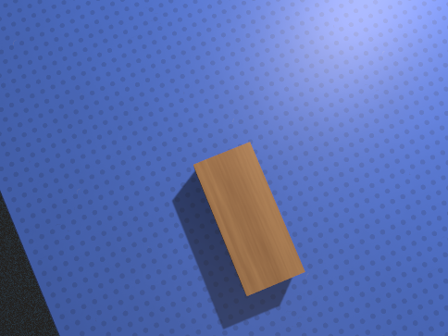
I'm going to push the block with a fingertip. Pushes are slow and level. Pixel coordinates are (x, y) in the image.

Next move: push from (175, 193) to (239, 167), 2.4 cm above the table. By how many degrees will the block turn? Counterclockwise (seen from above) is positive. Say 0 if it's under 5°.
-31

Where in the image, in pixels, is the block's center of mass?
(246, 218)

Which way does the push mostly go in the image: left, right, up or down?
right
